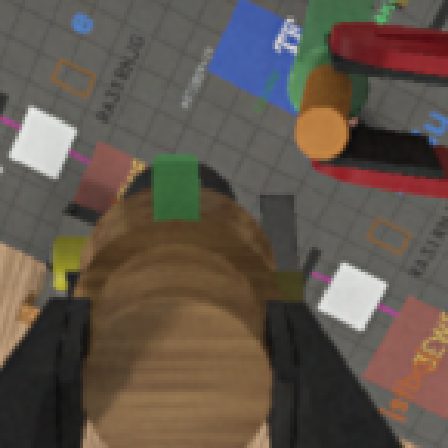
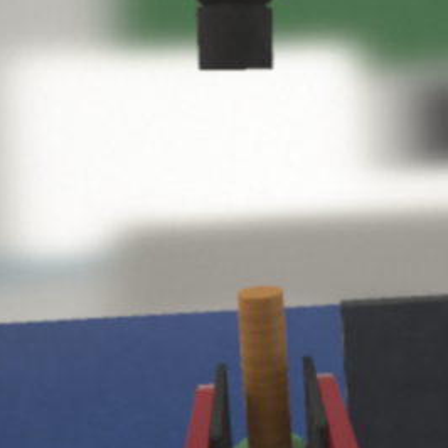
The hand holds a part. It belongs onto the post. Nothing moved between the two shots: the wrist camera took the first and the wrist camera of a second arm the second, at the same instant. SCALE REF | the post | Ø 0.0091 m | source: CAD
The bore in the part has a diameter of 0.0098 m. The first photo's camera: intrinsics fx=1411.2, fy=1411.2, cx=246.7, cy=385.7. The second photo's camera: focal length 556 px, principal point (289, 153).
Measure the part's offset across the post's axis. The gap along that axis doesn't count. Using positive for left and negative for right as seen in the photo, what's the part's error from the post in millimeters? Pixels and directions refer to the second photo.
+2.0 mm
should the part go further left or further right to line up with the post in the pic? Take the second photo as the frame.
further right
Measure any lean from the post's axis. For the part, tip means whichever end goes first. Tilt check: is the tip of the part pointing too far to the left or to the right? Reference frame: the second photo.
left
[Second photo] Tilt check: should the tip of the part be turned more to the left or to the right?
right
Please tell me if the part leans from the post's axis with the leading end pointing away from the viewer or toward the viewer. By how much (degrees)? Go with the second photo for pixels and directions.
7° away
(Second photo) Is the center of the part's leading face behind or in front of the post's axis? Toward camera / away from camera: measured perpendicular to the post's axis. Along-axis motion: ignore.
Behind
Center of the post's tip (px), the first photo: (321, 133)
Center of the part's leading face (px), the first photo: (179, 216)
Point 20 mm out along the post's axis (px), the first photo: (315, 168)
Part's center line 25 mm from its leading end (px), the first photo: (178, 275)
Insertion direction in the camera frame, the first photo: [0.09, -0.43, 0.90]
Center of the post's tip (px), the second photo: (260, 291)
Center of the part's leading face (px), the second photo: (236, 70)
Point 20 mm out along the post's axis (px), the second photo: (253, 191)
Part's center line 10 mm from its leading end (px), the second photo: (235, 25)
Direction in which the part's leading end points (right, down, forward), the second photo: [0.01, 0.99, 0.15]
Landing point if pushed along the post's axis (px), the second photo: (249, 271)
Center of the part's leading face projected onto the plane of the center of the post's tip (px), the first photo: (214, 129)
